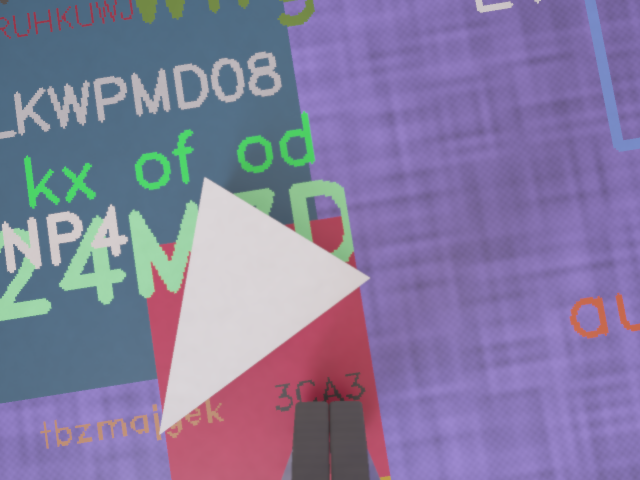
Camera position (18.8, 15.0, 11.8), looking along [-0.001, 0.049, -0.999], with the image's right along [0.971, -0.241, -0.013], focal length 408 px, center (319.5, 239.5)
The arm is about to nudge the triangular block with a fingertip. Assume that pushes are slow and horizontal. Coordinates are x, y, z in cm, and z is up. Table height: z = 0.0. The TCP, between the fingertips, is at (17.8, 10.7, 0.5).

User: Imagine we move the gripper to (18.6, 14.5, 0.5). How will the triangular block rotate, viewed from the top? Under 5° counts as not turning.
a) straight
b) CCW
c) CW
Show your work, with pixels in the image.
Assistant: The push goes from (329, 422) to (322, 280).
In the image, it goes mostly up.
The center of mass is at (251, 292).
The push's line passes right of the center of mass.
Pushing up, right of the center of mass, turns it counterclockwise.
Answer: b

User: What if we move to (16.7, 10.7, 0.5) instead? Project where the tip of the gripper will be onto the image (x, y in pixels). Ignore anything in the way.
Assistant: (289, 432)

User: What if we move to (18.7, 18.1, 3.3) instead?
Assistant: (285, 119)
